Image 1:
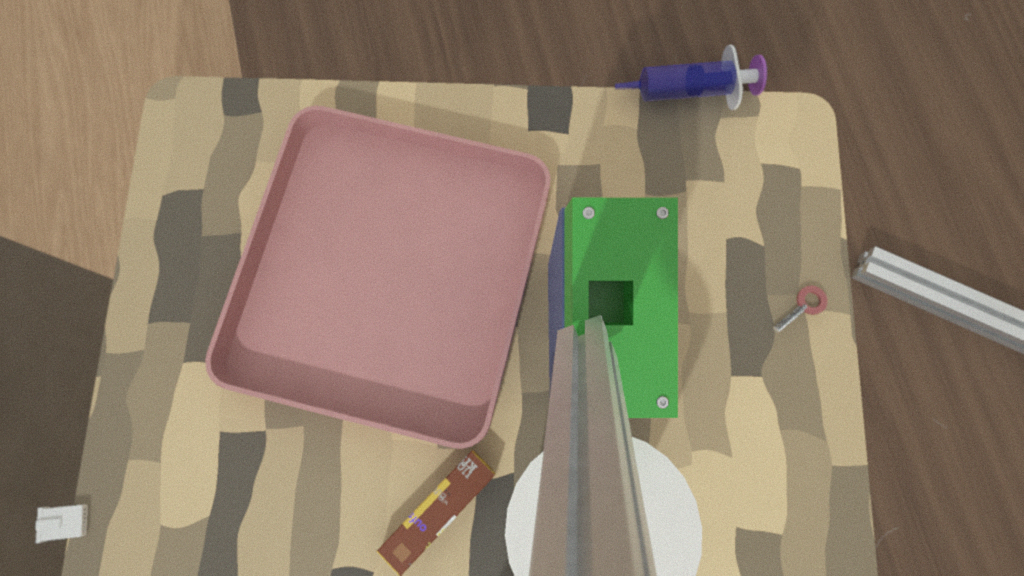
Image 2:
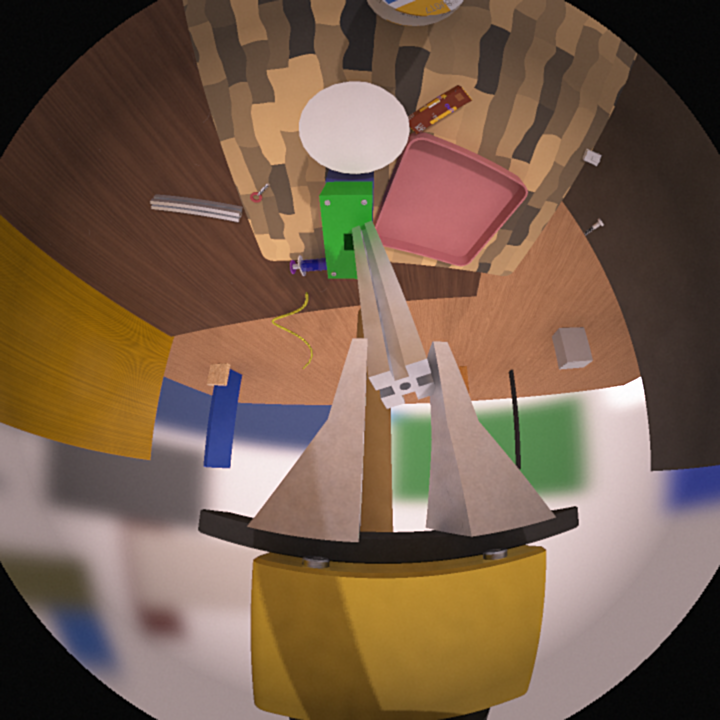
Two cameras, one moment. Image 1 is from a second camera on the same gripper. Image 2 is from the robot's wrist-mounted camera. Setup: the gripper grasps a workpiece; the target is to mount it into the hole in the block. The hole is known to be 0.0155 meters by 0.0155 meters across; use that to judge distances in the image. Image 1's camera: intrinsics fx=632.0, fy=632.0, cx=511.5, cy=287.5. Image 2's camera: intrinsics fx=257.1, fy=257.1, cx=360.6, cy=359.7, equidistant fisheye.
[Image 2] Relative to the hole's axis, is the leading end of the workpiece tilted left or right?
Left

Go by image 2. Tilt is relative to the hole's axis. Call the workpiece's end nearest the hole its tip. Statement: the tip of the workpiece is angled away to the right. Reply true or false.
false

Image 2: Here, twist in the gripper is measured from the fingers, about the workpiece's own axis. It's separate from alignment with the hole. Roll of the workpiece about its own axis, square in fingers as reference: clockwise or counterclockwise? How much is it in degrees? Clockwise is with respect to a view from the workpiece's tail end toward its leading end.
22° counterclockwise

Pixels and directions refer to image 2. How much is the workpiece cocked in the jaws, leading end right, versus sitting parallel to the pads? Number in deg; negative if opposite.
-6

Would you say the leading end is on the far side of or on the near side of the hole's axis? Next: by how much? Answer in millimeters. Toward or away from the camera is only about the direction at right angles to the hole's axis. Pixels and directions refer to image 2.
13.9 mm to the near side

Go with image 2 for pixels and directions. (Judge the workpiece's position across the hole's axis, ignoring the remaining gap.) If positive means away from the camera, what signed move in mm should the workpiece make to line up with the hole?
+13.9 mm

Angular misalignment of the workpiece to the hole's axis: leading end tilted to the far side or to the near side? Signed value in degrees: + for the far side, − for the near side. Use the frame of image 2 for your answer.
13

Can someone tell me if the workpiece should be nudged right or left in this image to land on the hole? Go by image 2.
It should be nudged left.

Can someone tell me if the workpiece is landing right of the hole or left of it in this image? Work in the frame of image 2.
It's landing right of it.

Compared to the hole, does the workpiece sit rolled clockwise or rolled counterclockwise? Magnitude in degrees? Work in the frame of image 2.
22° counterclockwise
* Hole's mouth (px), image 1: (611, 302)
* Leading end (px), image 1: (587, 343)
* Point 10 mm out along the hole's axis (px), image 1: (615, 303)
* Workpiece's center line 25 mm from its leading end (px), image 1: (588, 369)
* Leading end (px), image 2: (365, 233)
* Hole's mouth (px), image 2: (353, 242)
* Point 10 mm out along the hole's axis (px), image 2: (353, 249)
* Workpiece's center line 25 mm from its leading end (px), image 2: (368, 244)
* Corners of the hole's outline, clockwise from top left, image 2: (343, 233), (364, 233), (364, 250), (344, 250)
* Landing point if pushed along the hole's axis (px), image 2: (366, 227)
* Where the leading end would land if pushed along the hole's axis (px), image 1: (584, 340)
